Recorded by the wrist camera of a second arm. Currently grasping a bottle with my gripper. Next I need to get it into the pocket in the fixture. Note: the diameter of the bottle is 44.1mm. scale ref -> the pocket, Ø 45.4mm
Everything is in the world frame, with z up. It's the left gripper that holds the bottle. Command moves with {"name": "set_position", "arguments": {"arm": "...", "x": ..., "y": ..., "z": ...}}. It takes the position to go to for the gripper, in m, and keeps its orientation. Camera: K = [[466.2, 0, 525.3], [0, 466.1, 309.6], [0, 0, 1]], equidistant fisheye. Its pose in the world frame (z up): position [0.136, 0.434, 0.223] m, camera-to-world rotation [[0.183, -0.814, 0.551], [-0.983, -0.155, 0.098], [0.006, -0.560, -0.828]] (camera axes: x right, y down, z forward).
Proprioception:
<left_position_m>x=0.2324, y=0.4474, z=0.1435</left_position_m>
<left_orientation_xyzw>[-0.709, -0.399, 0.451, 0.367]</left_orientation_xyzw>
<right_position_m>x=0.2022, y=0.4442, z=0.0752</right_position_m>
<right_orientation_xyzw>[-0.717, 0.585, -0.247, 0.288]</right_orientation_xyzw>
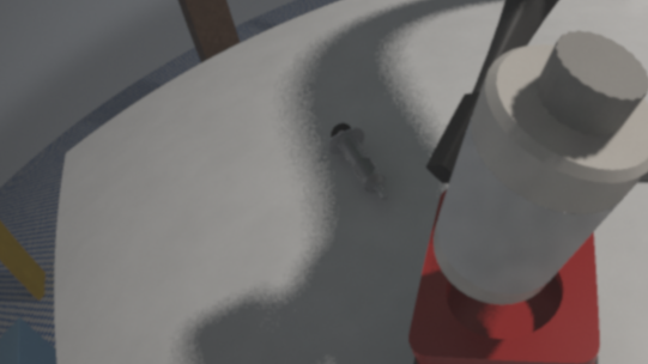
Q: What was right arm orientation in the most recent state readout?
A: [-0.717, 0.585, -0.247, 0.288]
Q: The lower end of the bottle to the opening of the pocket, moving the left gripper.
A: {"name": "set_position", "arguments": {"arm": "left", "x": 0.2311, "y": 0.4441, "z": 0.1227}}
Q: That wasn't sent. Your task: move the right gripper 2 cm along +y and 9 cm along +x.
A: {"name": "set_position", "arguments": {"arm": "right", "x": 0.2922, "y": 0.4642, "z": 0.0752}}
